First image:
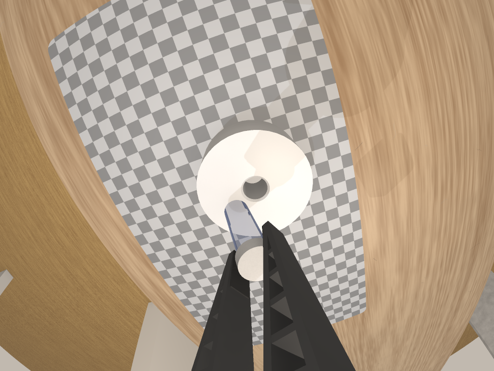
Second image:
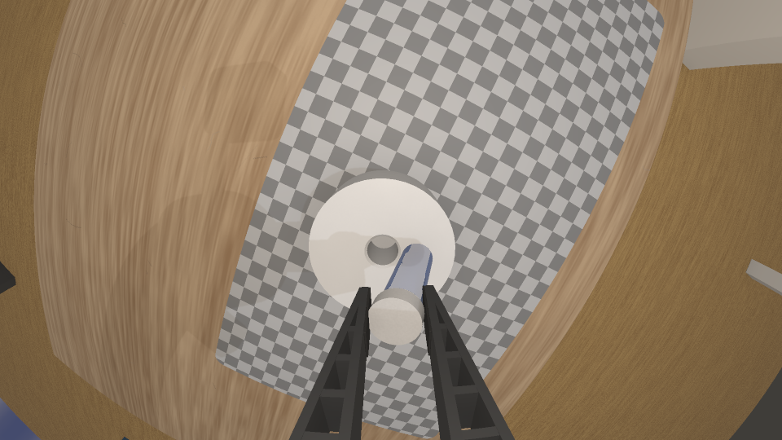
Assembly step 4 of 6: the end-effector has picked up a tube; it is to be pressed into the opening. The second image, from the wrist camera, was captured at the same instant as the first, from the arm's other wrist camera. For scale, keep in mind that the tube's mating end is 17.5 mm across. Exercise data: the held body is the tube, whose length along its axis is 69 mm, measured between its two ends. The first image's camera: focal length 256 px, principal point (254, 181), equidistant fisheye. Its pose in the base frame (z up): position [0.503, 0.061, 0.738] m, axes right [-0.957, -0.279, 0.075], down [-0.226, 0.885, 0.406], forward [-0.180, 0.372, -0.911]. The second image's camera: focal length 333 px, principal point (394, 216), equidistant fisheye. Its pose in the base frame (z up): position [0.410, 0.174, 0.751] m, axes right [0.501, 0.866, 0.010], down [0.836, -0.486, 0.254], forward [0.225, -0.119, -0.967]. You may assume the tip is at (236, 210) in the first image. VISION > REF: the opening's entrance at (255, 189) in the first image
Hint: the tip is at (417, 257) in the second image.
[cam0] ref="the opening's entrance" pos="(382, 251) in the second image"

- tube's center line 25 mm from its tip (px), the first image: (242, 225)
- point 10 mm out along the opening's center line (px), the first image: (256, 195)
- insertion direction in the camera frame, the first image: [-0.07, -0.41, 0.91]
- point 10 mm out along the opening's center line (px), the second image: (382, 258)
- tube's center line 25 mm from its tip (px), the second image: (411, 275)
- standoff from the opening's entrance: 8 mm
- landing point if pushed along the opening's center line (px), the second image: (416, 252)
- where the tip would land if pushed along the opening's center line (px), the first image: (236, 205)
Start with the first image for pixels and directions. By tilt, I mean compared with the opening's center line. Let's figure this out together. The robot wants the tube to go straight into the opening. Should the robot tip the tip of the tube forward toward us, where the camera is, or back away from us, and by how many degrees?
Forward toward us, 6.7 degrees.
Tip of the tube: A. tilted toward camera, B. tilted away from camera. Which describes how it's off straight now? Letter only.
B
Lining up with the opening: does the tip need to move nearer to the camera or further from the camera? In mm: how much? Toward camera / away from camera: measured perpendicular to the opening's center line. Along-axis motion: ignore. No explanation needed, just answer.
nearer, 12 mm
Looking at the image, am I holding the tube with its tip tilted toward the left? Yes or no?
Yes
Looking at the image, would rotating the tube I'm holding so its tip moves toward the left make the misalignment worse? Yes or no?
Yes
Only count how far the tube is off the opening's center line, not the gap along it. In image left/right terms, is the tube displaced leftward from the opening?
Yes
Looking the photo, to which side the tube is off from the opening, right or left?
Left
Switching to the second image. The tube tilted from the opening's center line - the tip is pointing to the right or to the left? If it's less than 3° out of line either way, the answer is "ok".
right
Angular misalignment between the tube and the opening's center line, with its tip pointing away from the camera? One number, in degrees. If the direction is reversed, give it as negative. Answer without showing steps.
1.5
